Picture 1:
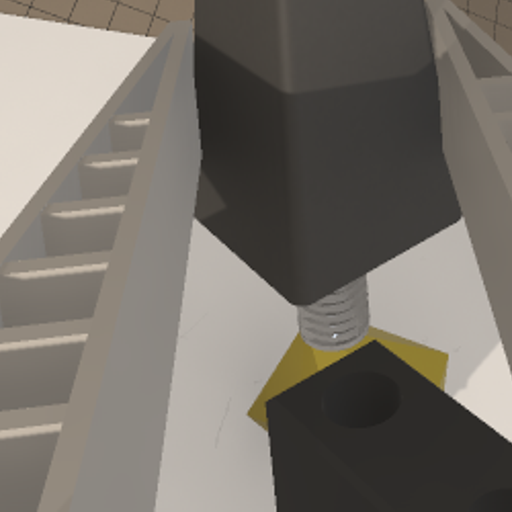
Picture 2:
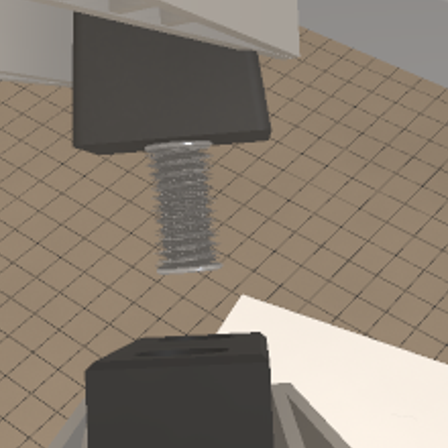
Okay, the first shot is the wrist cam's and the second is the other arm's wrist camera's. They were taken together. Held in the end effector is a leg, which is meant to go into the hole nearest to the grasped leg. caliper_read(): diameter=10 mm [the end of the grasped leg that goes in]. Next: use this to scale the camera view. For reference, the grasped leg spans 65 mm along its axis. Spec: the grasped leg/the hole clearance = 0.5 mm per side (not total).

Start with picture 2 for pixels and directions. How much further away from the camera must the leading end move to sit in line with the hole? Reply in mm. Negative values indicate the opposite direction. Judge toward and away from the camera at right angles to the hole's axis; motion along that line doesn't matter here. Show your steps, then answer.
Picture 2: leading end at (189, 271), hole at (196, 338)
Picture 1: leading end at (334, 327), hole at (361, 398)
Let g be the gap along the axis, d the offset away from picture 2's camera, and s the offset to the right in picture 2
s ≈ -0.5 mm
In picture 2 it looks 9.7 mm out along the axis: 1.0 g + 0.05 d = 9.7
In picture 1 it looks -2.9 mm across the axis (right is positive): -0.61 d + 0.79 s = -2.9
Solving: g = 9.5 mm, d = 4.1 mm
Answer: -4.1
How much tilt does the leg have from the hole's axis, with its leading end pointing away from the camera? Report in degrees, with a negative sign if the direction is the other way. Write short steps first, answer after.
If it were straight, the leg would be seen about 91° from end-on
It's seen about 87° from end-on
Its back end leans 91 - 87 = 4° toward the camera, so its leading end points away from the camera
Answer: 4
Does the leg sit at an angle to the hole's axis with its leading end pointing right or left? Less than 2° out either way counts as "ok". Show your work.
Leading end at (189, 271)
30 mm back along its center line: (170, 62)
If it were straight, that would be at (180, 64)
The difference has a component of 9.8 px left
At about 6.98 px/mm, that's 9.8 / 6.98 = 1.4 mm
Its back end leans asin(1.4 / 30) = 3° that way, so its leading end points right
Answer: Right
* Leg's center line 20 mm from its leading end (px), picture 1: (324, 202)
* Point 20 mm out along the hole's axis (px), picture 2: (190, 196)
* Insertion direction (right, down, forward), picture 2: [0.05, 1.00, -0.01]
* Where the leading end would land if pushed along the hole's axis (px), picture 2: (192, 336)
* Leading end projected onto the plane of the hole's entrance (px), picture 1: (339, 387)
